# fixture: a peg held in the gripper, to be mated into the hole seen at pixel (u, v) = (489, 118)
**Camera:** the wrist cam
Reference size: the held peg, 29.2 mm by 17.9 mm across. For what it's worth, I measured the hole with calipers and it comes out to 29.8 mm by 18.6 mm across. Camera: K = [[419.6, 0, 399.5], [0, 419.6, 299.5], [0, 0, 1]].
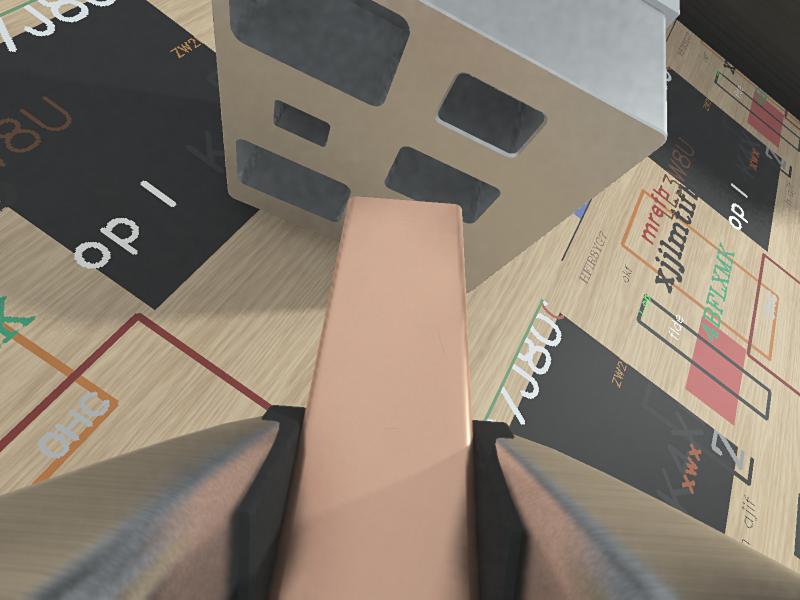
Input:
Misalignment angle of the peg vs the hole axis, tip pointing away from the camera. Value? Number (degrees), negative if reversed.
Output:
13
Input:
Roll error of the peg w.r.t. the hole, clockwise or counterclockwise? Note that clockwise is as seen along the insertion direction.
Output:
counterclockwise
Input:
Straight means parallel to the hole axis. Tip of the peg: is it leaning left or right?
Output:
Left.
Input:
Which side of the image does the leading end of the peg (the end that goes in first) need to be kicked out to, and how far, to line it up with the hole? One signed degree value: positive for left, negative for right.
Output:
-10°
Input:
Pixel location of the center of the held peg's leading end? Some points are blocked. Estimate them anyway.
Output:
(403, 223)
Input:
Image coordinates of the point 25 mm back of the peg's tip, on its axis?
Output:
(398, 296)
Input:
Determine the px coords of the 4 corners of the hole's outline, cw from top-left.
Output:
(459, 72), (547, 118), (513, 157), (434, 118)
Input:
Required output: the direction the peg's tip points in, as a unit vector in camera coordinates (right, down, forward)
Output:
[0.06, -0.79, 0.61]
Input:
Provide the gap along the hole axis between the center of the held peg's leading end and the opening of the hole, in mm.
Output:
45.9
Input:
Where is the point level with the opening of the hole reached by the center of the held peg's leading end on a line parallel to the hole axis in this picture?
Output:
(440, 109)
